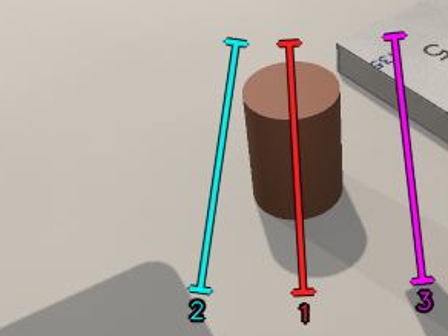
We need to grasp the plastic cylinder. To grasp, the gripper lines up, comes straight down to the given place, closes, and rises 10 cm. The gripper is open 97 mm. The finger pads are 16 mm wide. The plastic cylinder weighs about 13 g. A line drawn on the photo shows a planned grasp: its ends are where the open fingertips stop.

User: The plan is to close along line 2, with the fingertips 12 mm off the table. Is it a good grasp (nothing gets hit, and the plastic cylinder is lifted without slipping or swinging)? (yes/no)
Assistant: no
